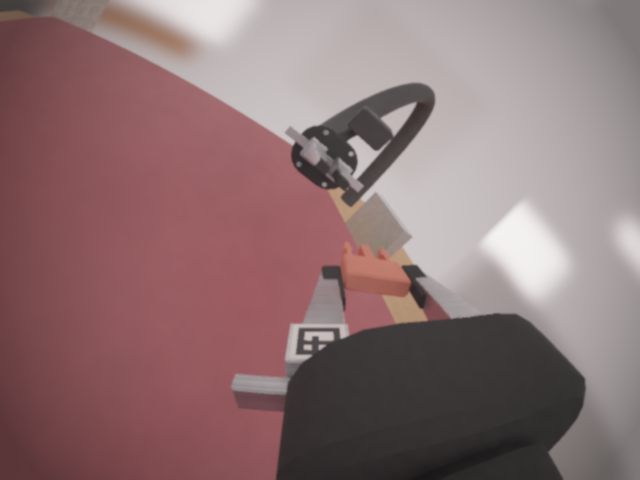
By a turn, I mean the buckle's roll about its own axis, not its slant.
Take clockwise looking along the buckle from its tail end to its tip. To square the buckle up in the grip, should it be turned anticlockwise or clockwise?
Anticlockwise
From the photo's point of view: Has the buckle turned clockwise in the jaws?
Yes
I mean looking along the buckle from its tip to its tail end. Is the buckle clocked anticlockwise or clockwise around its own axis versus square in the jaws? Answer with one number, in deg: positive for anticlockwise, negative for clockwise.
10
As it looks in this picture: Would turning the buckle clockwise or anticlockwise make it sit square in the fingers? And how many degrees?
Anticlockwise, 10 degrees
